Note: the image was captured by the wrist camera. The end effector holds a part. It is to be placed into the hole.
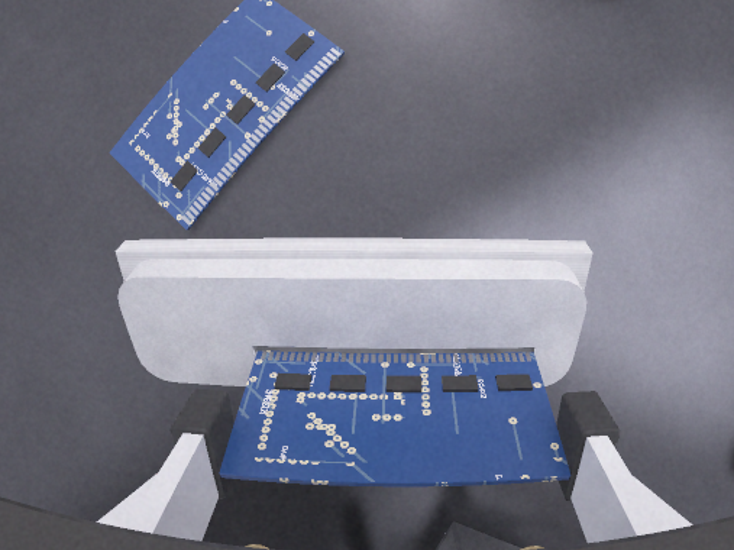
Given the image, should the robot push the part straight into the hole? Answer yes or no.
Yes. It's lined up and straight, so push it straight in.
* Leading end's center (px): [395, 355]
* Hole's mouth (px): [394, 353]
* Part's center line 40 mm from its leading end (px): [394, 476]
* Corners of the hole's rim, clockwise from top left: [254, 346], [533, 348], [531, 356], [256, 354]
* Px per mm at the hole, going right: 3.7

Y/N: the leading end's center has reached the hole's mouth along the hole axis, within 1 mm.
Yes
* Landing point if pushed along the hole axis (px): [395, 354]
